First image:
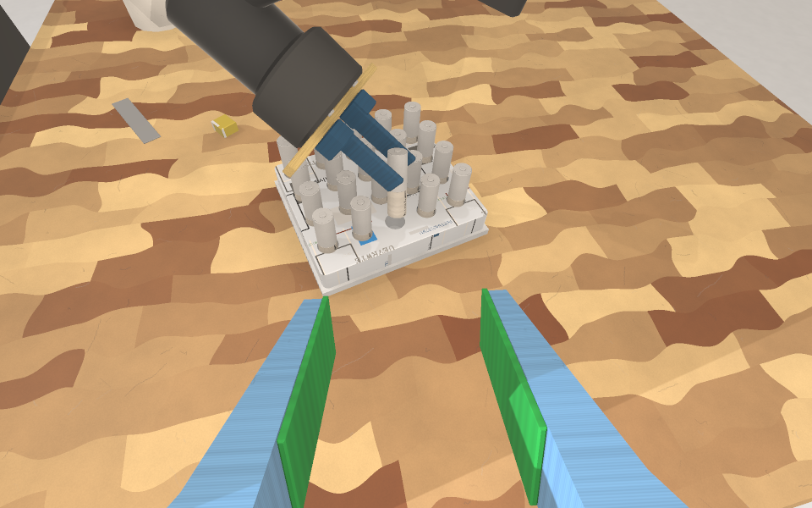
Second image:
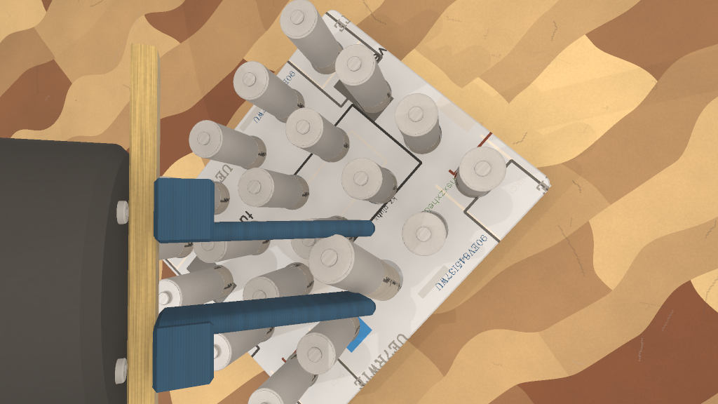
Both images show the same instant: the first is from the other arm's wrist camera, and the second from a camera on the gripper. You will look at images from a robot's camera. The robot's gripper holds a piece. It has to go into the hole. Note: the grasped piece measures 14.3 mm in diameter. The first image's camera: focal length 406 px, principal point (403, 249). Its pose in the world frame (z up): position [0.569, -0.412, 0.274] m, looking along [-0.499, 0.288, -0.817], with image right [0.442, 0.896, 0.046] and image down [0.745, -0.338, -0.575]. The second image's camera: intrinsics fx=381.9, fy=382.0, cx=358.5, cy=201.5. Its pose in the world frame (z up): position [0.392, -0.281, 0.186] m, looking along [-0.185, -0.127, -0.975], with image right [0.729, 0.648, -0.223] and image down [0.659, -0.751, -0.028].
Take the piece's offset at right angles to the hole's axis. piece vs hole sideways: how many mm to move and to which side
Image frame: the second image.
1 mm, left
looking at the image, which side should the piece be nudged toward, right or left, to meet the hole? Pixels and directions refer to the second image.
left
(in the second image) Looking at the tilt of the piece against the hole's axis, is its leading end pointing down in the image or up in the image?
down
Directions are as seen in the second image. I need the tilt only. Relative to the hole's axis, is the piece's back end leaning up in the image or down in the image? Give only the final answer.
up
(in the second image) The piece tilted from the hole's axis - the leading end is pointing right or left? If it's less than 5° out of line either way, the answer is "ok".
right
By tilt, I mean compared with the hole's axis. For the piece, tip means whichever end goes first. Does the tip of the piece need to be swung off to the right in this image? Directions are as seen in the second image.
No.
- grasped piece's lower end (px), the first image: (396, 213)
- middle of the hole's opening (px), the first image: (395, 221)
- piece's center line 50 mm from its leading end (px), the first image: (397, 151)
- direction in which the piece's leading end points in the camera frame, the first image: [-0.02, 0.81, 0.58]
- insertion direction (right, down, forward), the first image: [-0.05, 0.57, 0.82]
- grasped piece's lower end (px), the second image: (383, 282)
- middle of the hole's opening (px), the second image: (384, 278)
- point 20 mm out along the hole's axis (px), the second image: (375, 287)
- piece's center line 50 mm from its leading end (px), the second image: (330, 258)
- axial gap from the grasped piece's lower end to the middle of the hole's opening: 10 mm
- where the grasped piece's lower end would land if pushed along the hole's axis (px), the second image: (386, 278)
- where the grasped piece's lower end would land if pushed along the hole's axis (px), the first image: (396, 221)
